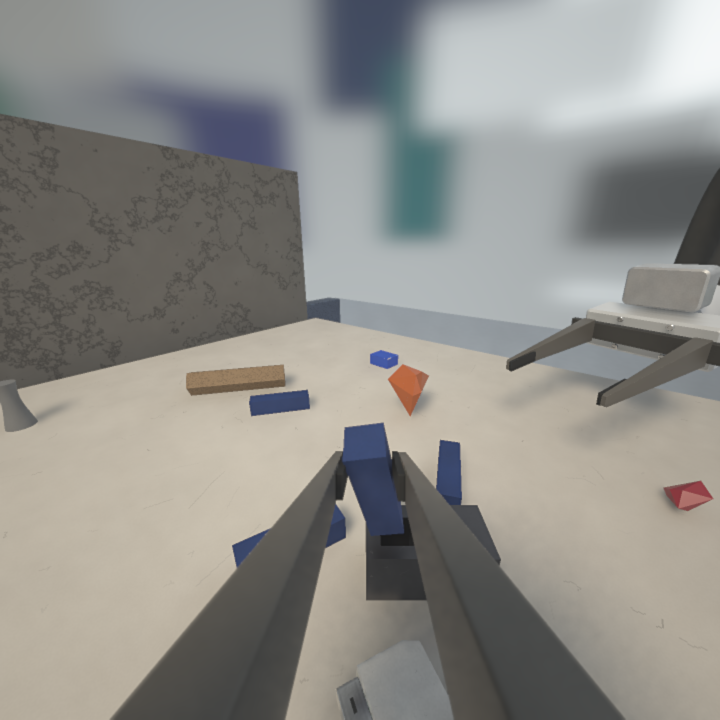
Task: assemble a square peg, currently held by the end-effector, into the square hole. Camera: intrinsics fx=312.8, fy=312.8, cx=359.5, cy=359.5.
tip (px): (386, 517)
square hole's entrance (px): (396, 530)
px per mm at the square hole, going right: 2.1
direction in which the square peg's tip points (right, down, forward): [0.19, 0.78, 0.60]
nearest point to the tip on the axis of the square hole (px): (397, 514)
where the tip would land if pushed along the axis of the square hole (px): (385, 534)
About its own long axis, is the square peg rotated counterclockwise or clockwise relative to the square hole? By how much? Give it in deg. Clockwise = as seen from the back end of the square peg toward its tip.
1° clockwise
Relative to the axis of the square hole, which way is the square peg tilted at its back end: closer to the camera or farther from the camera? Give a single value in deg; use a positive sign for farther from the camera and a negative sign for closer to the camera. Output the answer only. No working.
-18
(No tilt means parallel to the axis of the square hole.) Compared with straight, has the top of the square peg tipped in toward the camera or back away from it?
It has tipped 18 degrees in toward the camera.
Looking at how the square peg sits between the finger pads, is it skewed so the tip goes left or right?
right
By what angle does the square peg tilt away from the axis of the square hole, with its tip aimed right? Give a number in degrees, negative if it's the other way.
8
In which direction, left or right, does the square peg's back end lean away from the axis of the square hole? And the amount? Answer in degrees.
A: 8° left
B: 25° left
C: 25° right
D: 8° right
A
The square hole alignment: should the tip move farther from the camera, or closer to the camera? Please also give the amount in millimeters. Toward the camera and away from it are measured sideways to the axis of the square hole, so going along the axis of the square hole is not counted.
2.3 mm farther
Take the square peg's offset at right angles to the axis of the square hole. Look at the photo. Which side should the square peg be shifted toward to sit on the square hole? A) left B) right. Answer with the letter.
B
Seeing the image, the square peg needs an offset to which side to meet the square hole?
The right
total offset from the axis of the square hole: 5.6 mm
